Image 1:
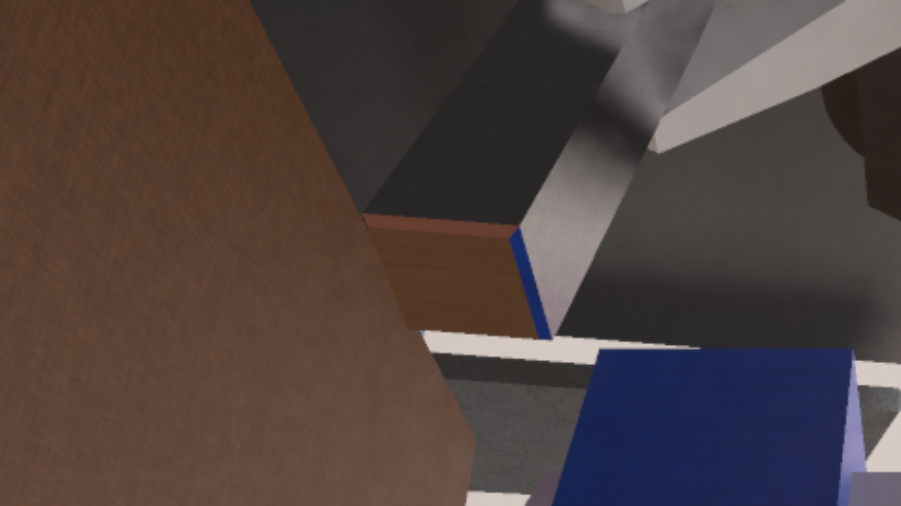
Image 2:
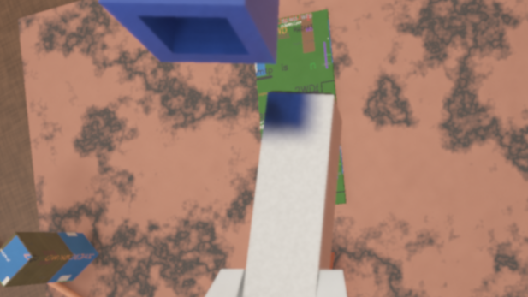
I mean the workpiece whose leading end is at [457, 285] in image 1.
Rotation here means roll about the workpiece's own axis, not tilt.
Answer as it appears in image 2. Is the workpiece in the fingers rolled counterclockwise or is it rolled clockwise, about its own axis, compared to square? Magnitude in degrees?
2° counterclockwise
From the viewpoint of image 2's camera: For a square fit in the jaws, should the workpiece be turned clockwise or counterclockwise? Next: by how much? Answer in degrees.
2° clockwise
